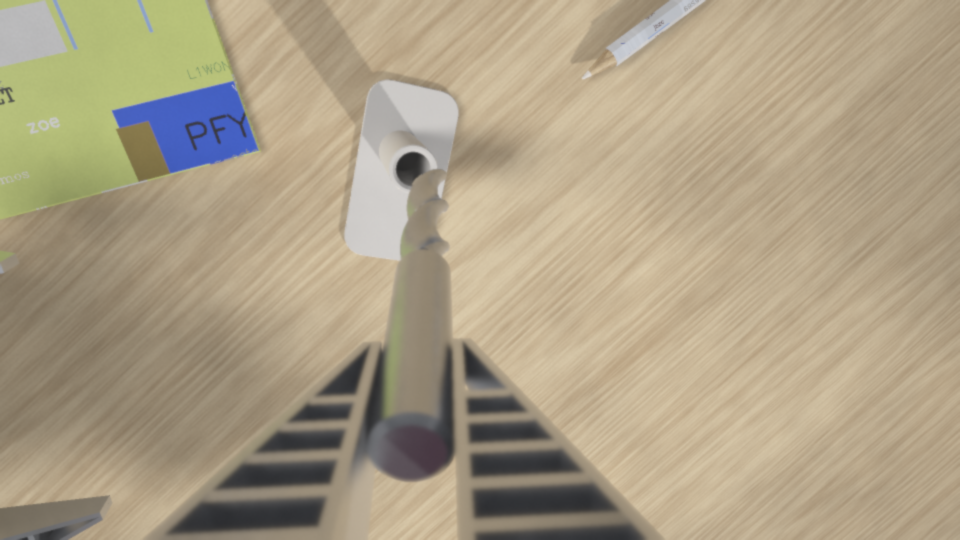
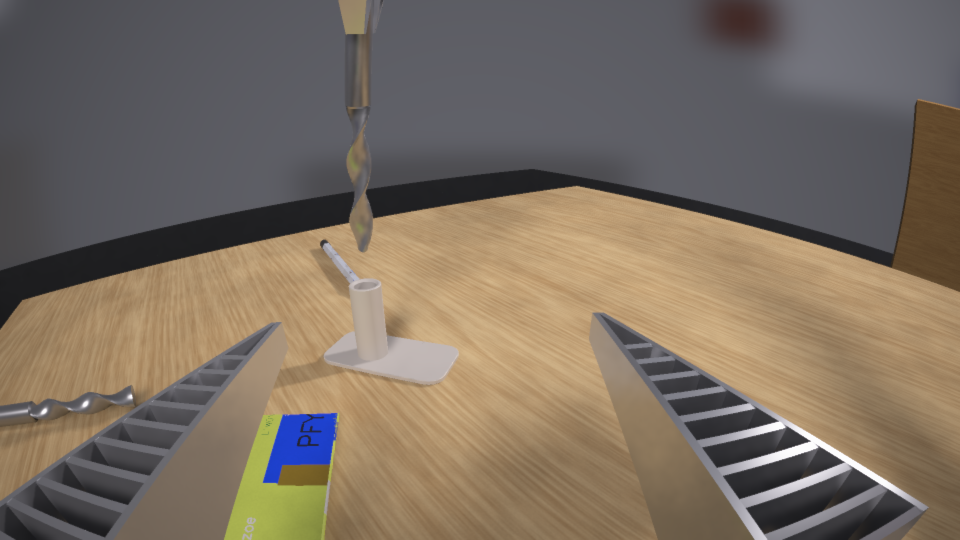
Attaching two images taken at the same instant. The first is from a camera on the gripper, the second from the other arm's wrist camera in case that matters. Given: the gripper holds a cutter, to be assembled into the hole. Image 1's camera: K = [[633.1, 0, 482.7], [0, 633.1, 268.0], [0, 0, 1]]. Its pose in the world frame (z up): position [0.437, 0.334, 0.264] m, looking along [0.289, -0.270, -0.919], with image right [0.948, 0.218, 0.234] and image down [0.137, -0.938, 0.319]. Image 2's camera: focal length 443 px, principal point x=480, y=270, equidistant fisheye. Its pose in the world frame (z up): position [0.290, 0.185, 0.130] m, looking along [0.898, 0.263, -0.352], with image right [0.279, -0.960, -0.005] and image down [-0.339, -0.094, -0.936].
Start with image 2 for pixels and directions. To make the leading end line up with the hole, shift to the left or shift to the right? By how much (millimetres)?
1 mm left
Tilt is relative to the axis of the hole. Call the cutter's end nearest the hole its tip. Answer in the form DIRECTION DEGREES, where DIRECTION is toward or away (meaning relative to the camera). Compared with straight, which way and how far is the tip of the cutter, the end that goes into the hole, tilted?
away 11
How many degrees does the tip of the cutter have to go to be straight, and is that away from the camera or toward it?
11°, toward the camera
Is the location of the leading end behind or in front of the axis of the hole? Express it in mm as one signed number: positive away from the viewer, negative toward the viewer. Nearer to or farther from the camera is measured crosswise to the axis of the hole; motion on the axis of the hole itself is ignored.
2
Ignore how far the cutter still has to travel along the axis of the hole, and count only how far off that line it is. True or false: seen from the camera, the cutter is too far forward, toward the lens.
False
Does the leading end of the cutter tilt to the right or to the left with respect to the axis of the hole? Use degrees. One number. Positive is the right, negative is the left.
-2
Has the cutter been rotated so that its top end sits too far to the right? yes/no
yes
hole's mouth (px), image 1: x=413, y=169
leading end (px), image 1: x=429, y=179
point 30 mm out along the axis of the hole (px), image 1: x=426, y=186
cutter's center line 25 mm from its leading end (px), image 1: x=427, y=204
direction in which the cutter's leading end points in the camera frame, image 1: [-0.06, -0.41, 0.91]
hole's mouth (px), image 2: x=364, y=284
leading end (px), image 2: x=362, y=246
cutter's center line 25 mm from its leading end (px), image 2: x=360, y=201
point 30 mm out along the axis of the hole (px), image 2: x=359, y=228
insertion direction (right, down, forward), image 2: [0.00, 0.94, 0.35]
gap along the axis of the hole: 20 mm
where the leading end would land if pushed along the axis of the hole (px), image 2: x=366, y=282
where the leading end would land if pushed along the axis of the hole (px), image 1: x=420, y=169
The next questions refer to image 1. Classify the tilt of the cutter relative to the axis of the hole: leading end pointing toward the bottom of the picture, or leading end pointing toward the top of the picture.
up
